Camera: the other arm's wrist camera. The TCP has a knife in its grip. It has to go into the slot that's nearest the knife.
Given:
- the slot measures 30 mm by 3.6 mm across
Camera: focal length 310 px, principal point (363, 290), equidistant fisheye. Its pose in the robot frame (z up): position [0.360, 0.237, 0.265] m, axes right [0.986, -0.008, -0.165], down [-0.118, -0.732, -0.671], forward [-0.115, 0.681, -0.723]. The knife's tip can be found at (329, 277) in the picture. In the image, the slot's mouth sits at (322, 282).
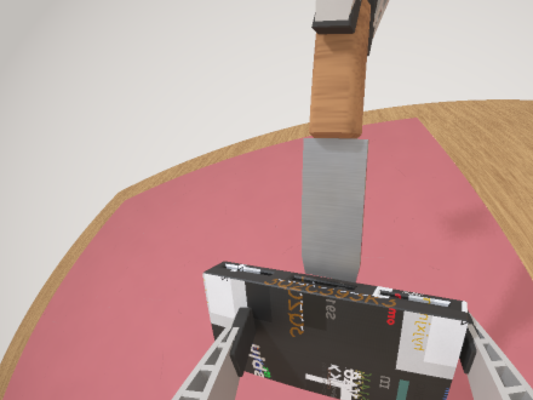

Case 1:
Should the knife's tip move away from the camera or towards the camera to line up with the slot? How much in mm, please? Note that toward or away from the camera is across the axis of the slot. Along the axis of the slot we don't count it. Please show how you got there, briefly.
Tip at (329, 277), slot at (322, 282)
Gap along the axis ≈ 2.9 mm
Pushed straight in, it lands at (329, 283)
Its miss has a component of 1.4 px towards the camera
Scale that way ≈ 0.9 px/mm
Offset = 1.4 / 0.9 = 1.6 mm
Final answer: Away, 1.6 mm
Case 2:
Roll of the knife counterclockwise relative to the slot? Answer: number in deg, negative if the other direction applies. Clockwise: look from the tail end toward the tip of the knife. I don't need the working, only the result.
-3
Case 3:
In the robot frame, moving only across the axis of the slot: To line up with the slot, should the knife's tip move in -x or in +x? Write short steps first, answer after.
Move right ≈ -3.3 mm, along [0.96, 0.07, -0.26]
Move away from the camera ≈ 1.5 mm, along [-0.16, 0.93, -0.35]
x: -3.3 × 0.96 + 1.5 × -0.16 = -3.4 mm
Final answer: -x
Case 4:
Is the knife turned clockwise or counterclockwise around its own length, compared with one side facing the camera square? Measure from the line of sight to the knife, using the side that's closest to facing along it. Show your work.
Across its tip, its midline runs from (306, 273) to (354, 282)
Square to the camera, that would run from (303, 277) to (356, 278)
So it's rolled about 23° clockwise
Final answer: Clockwise
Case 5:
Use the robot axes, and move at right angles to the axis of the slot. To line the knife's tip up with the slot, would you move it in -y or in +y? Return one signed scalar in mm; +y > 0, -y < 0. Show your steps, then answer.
Move right ≈ -3.3 mm, along [0.96, 0.07, -0.26]
Move away from the camera ≈ 1.5 mm, along [-0.16, 0.93, -0.35]
y: -3.3 × 0.07 + 1.5 × 0.93 = 1.2 mm
Final answer: 1.2
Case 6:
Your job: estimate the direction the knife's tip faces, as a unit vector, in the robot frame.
[-0.22, -0.37, -0.90]
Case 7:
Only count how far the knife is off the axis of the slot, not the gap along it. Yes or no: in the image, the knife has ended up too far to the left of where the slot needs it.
No
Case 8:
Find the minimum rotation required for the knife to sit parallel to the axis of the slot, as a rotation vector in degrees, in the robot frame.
[0, 0, 0]
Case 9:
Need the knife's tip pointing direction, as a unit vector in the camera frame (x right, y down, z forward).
[-0.06, 0.90, 0.42]
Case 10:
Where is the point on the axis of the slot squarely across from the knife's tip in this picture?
(322, 276)
